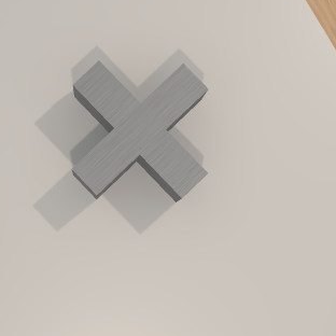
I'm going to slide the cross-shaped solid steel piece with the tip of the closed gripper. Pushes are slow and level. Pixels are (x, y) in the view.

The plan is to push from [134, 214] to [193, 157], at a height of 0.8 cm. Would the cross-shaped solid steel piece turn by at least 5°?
Yes.
